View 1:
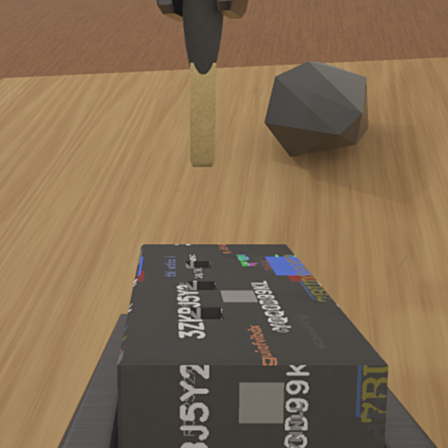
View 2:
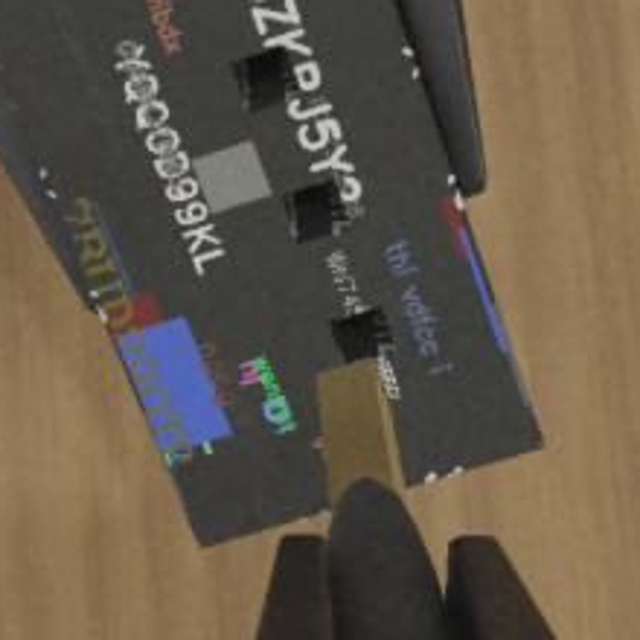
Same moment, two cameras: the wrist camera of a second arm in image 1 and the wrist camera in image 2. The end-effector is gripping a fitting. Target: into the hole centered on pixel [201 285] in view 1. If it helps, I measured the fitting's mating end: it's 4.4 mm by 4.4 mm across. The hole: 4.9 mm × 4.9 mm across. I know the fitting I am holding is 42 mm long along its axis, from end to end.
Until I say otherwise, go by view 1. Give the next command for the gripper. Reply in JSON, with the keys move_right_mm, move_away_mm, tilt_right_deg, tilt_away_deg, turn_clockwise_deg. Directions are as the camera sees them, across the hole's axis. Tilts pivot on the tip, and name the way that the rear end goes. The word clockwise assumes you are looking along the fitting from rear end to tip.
{"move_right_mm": 0.1, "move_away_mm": -5.3, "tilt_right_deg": 0, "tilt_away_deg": 0, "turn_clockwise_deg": 0}
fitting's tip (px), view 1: (201,166)
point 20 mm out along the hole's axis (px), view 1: (202,173)
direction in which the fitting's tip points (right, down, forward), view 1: [0.00, 0.99, 0.12]
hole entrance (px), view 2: (316,212)
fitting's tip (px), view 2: (351,383)
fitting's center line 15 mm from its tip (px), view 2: (368,494)
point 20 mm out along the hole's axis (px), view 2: (331,319)
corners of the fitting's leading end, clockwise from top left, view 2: (323,371), (365,358), (379,395), (337,408)
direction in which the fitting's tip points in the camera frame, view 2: [0.04, -0.33, 0.94]
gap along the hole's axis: 20.7 mm
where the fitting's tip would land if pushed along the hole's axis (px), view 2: (333,264)
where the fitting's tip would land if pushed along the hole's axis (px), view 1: (200,276)
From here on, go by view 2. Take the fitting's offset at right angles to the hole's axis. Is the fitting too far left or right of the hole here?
right
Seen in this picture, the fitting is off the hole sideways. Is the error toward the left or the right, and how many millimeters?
Toward the right, 0.9 mm
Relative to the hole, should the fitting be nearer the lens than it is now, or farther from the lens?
Nearer
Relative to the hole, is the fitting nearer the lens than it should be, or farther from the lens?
Farther
